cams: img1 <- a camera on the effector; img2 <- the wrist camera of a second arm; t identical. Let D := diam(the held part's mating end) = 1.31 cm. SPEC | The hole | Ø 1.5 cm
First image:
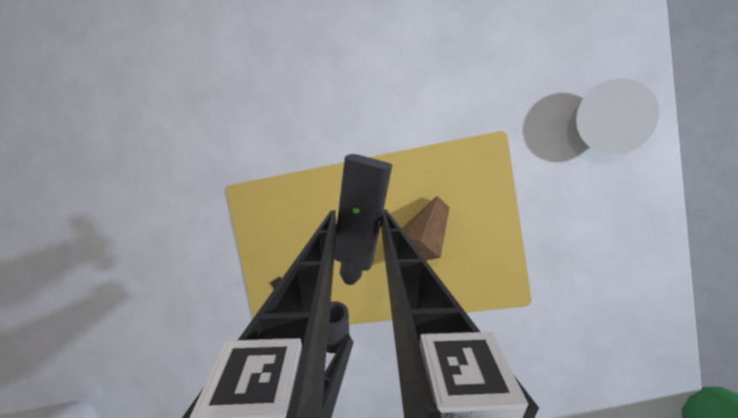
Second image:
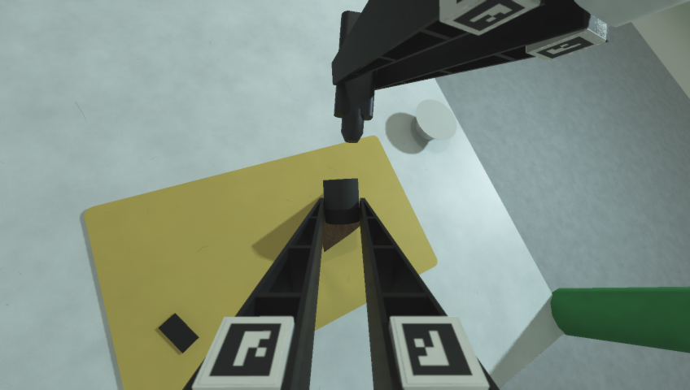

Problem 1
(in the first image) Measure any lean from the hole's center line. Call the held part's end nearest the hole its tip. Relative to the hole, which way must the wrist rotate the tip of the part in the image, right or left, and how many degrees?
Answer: Right, 9 degrees

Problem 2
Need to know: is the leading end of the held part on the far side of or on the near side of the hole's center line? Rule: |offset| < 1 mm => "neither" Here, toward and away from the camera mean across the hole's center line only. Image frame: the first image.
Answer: far side

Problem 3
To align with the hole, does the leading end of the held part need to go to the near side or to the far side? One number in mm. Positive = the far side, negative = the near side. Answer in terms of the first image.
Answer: -2.8

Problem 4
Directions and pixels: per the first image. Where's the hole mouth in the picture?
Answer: (332, 313)

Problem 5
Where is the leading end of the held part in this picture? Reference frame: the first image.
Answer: (349, 280)

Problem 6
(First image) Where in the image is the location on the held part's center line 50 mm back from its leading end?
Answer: (361, 204)

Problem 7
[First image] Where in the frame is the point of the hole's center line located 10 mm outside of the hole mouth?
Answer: (331, 300)

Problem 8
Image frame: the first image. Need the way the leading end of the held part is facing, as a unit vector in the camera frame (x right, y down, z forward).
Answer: [-0.15, 0.88, 0.44]

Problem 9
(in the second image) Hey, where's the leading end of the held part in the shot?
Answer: (351, 141)

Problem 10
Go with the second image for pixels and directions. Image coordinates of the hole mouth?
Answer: (340, 179)

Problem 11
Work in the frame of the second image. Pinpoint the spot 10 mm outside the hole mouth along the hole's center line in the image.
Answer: (339, 161)

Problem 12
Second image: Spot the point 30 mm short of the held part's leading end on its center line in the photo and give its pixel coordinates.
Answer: (355, 91)

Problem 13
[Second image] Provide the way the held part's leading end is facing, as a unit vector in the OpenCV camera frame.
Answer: [-0.07, 1.00, -0.01]

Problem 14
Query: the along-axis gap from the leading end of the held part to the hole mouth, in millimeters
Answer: 21.6 mm

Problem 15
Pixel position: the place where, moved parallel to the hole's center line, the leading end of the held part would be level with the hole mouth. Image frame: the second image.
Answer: (353, 178)

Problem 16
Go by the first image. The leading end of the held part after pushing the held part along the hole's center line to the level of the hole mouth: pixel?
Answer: (350, 307)
